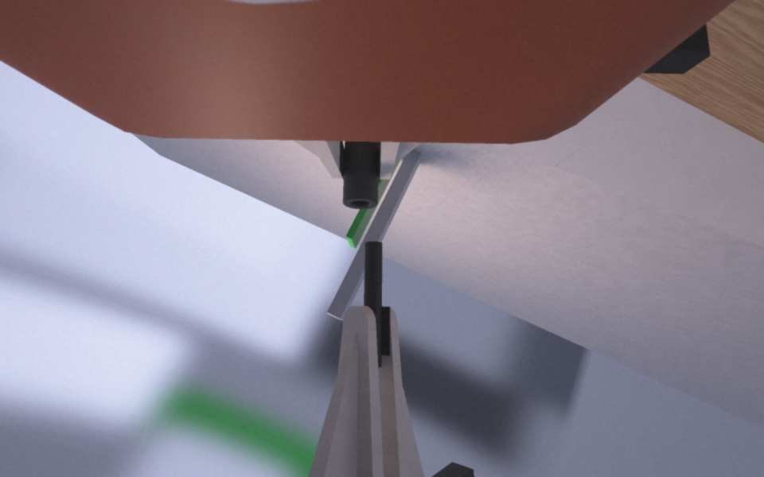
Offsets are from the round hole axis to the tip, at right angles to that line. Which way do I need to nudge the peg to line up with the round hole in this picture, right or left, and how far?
Left, 5.2 mm

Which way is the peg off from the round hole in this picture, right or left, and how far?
Right, 5.2 mm

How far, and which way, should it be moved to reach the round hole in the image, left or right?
5.2 mm left
